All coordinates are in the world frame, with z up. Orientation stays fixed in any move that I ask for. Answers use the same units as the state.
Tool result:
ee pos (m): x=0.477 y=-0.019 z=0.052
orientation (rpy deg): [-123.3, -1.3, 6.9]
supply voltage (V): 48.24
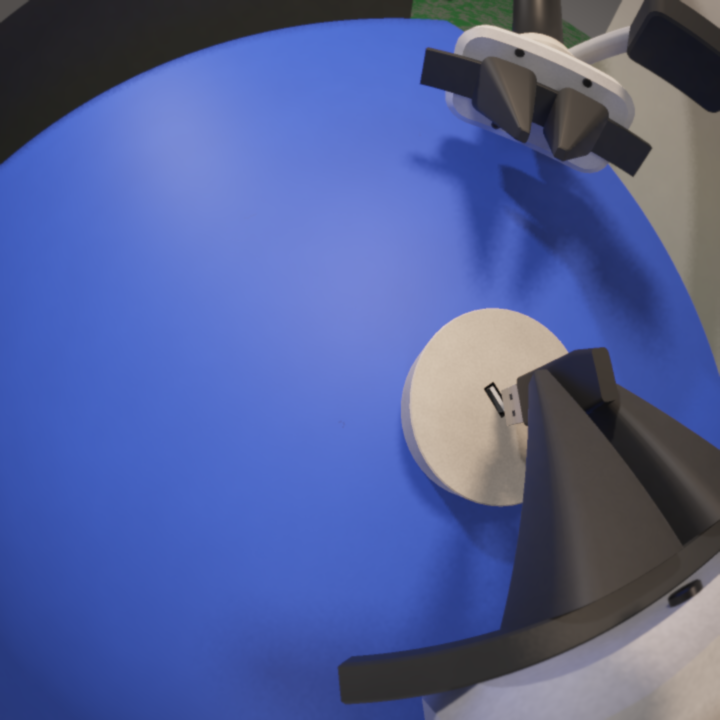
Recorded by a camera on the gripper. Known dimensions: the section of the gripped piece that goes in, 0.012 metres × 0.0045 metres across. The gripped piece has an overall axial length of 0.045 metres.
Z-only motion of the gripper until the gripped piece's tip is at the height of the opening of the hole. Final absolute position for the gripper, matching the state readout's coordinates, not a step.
x=0.477 y=-0.019 z=0.046
